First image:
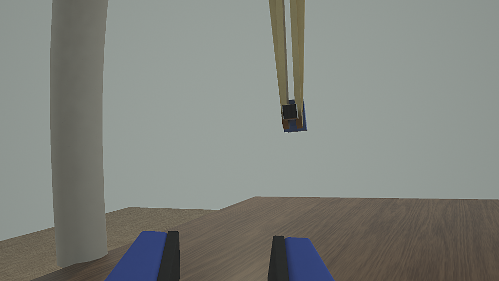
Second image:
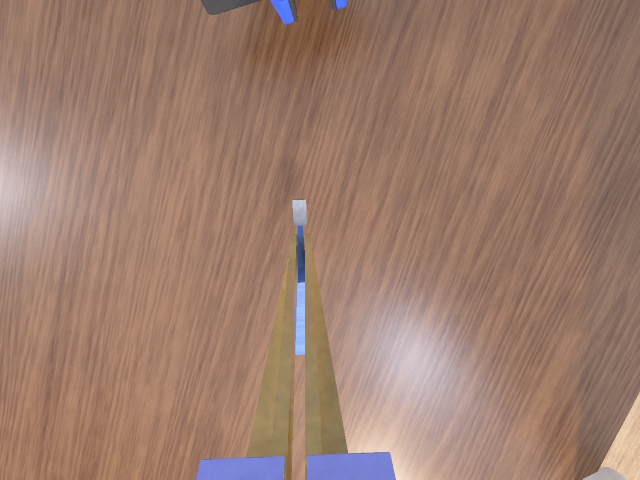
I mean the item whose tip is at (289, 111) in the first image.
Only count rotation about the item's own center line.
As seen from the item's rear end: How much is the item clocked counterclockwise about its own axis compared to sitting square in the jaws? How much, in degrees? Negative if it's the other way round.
-2
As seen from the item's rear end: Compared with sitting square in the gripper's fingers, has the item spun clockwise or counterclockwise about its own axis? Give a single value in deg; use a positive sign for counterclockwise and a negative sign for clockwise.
-2
